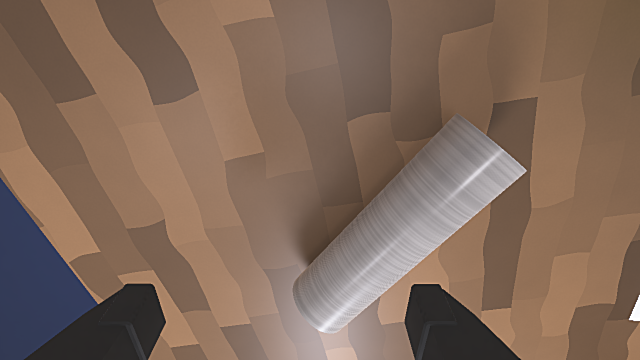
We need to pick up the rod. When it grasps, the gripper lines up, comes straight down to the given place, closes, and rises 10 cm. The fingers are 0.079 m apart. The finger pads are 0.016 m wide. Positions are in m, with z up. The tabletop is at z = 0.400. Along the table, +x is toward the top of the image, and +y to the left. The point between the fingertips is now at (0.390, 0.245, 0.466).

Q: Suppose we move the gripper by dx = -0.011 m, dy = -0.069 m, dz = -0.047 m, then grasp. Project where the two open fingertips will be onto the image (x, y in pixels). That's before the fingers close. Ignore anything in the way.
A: (358, 238) and (525, 238)

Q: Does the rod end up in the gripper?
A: No
